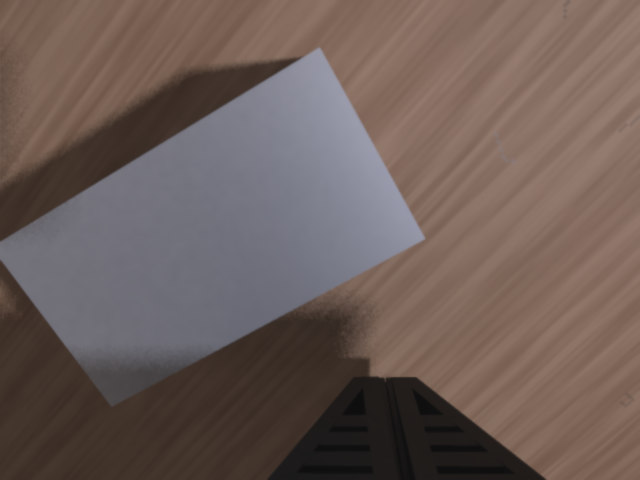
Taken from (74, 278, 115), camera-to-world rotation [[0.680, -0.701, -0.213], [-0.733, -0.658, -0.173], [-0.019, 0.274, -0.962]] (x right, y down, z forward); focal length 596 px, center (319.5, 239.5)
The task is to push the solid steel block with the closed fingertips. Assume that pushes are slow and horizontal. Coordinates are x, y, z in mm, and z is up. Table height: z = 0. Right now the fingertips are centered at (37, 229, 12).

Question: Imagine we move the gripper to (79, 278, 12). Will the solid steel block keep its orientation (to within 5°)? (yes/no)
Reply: no

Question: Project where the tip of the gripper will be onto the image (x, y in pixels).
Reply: (352, 49)

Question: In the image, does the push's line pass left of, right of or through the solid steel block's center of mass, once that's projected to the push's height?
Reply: Right of it
